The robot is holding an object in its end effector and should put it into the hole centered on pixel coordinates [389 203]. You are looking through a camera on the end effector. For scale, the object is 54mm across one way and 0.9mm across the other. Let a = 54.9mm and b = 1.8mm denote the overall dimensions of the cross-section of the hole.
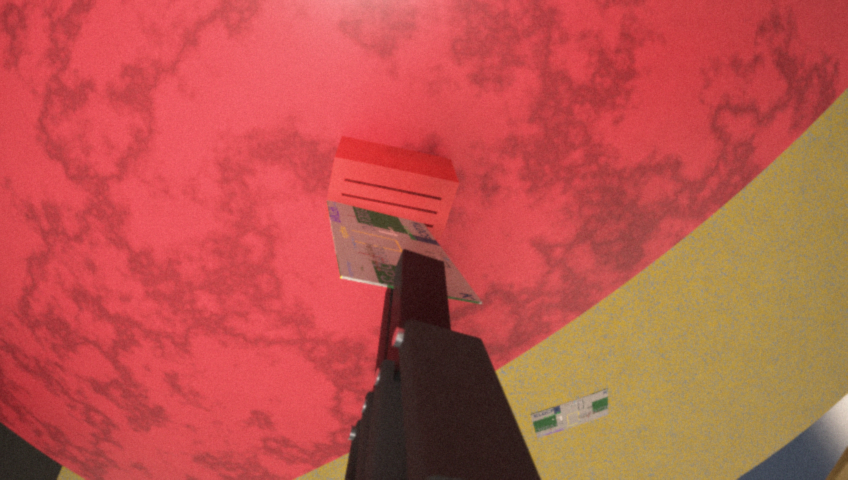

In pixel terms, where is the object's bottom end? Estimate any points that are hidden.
[376, 212]
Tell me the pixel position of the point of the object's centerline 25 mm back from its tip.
[384, 229]
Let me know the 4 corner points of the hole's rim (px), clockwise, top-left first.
[342, 193], [436, 211], [435, 214], [342, 195]
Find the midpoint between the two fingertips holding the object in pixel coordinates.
[414, 277]
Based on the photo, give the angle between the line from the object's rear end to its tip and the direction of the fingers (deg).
17
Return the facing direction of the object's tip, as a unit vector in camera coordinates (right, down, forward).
[-0.26, -0.38, 0.89]
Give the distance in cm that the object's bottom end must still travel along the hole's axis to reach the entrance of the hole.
1.40 cm
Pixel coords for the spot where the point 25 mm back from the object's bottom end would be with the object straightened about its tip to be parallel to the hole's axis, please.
[375, 237]
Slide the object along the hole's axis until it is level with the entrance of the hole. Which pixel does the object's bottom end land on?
[376, 200]
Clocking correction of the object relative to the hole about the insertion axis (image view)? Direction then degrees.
CCW 6 deg
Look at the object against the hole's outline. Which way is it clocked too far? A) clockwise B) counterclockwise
A
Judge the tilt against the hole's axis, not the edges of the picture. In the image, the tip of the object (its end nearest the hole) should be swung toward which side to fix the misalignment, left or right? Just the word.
right
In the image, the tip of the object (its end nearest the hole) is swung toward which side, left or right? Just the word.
left
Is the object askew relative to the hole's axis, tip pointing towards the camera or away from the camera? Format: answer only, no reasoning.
Away
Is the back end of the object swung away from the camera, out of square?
No
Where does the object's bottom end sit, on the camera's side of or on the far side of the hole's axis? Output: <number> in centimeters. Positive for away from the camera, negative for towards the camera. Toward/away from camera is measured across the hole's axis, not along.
-0.16
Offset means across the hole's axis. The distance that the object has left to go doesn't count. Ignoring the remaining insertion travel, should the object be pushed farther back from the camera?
Yes.
